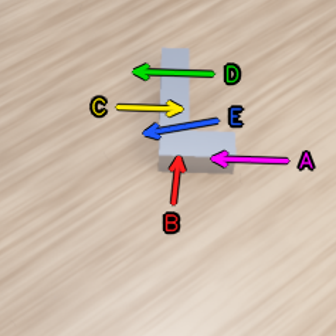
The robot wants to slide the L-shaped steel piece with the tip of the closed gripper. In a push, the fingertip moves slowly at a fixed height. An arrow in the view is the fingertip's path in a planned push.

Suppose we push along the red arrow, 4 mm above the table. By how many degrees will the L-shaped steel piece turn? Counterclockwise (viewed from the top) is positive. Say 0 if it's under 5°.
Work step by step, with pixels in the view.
The push goes from (173, 203) to (178, 158).
In the view, it goes mostly up.
The center of mass is at (183, 118). Projected to the push's height, it's at (182, 123).
The push's line passes through the center of mass.
Pushing up, through the center of mass, slides it with almost no turn.
Answer: 0
